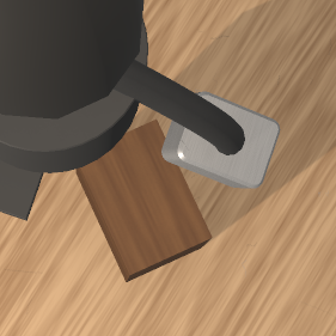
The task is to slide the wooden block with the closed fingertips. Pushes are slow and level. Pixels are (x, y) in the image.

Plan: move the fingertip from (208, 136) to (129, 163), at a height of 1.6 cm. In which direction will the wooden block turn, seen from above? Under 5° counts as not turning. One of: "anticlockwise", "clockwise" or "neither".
anticlockwise

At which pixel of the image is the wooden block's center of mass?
(140, 204)

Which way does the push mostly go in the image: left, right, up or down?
left
